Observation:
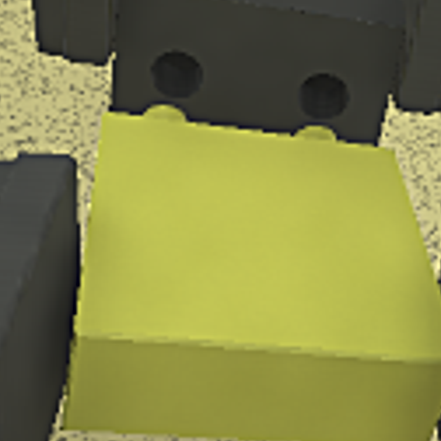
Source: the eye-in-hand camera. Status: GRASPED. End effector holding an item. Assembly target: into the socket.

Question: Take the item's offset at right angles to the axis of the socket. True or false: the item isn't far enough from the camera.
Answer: False
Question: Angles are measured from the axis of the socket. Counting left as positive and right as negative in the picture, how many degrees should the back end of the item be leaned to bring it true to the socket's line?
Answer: 7°
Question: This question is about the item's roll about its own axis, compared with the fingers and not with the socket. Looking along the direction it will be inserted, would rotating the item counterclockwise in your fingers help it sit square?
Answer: Yes
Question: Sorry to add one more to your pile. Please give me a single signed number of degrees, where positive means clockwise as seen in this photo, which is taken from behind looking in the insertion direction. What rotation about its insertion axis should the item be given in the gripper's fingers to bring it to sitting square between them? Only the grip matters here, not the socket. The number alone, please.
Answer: -8
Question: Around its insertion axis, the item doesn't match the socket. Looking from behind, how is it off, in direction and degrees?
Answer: Clockwise by 3°
